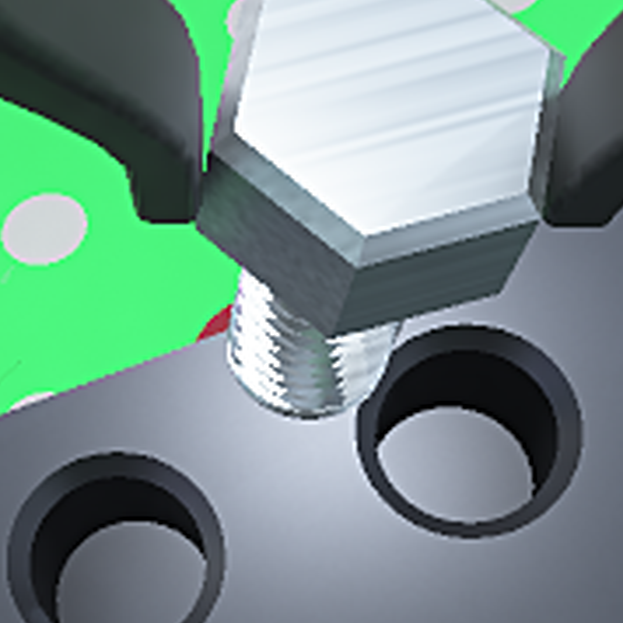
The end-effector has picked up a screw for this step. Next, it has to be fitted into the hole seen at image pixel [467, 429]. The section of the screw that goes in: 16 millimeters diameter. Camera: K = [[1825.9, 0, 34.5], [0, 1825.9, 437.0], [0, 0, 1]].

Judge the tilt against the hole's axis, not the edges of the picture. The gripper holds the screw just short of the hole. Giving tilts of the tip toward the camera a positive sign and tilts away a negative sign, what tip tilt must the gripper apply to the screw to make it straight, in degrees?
-8°
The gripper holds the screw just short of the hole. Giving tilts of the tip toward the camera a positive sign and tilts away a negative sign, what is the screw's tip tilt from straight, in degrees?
+8°
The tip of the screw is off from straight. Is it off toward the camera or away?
toward
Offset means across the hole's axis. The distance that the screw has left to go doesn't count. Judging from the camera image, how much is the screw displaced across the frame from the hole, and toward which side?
16.7 mm toward the left
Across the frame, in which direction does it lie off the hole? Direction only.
left
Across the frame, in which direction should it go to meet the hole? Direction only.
right
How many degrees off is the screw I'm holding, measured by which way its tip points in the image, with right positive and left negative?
-7°
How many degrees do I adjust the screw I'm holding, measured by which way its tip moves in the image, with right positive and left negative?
7°
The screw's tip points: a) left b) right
a
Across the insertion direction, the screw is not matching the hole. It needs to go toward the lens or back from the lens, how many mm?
Toward the lens, 5.5 mm.
